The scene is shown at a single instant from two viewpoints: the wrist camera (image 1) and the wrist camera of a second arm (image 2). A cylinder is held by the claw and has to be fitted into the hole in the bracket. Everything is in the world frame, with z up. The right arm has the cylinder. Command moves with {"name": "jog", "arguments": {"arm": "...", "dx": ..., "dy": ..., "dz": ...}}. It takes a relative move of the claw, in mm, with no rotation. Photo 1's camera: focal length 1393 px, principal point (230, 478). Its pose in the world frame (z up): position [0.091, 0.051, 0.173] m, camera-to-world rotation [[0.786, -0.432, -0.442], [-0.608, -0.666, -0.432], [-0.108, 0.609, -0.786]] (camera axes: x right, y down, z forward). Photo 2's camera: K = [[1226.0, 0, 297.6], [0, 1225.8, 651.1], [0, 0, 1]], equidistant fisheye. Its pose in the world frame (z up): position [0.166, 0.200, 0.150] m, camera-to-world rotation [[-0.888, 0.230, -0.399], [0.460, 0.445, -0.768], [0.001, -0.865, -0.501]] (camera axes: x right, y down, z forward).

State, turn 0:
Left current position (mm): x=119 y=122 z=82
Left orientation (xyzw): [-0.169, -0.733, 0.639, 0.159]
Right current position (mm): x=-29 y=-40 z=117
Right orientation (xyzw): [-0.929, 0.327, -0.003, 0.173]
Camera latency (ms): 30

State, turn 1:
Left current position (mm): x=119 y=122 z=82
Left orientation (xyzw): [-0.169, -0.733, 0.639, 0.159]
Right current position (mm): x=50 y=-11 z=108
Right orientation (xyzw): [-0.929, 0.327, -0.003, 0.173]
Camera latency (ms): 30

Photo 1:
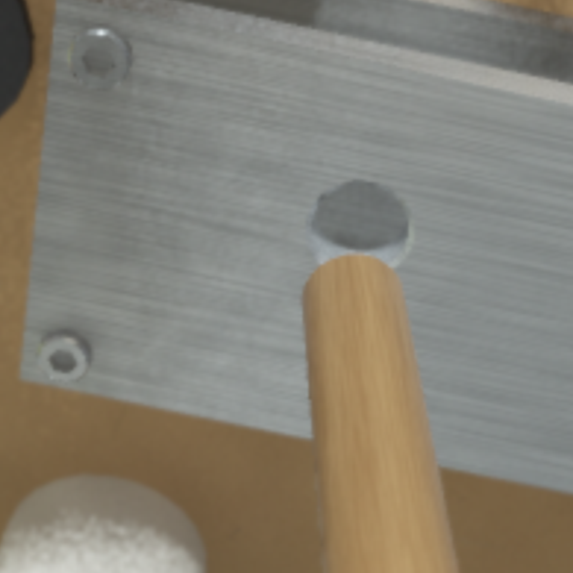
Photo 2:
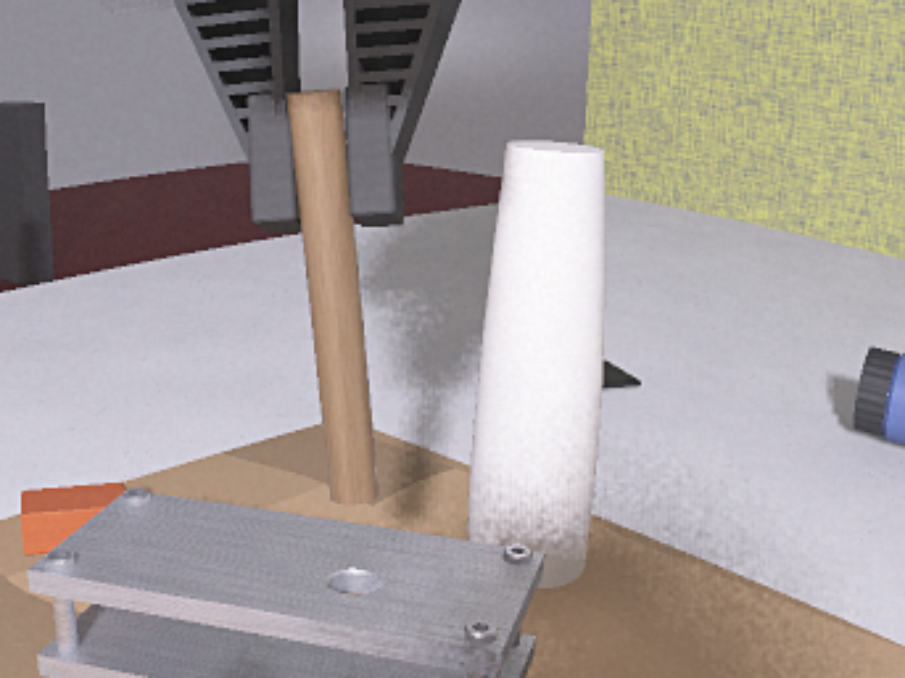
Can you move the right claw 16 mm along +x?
{"name": "jog", "arguments": {"arm": "right", "dx": 16, "dy": 0, "dz": 0}}
